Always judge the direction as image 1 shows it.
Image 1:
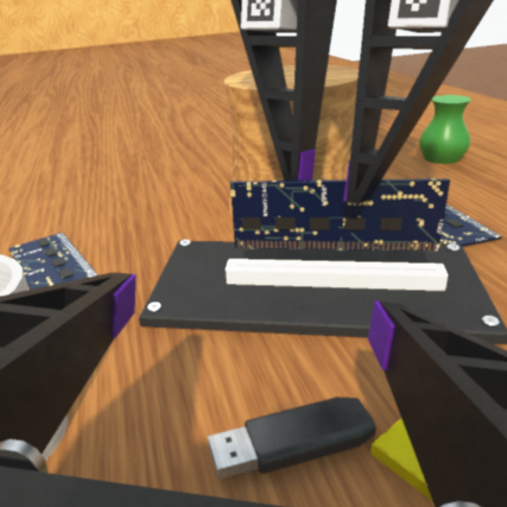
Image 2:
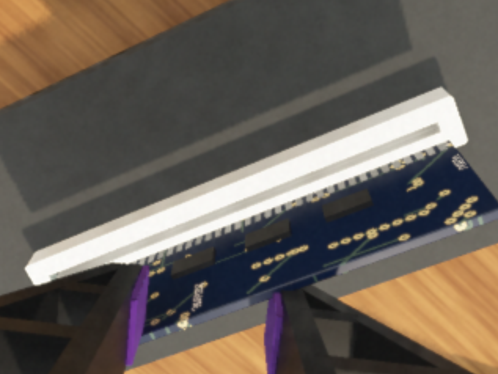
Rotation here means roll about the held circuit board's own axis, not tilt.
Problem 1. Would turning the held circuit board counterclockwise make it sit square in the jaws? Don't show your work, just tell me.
No

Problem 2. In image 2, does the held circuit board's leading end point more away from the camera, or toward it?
Away
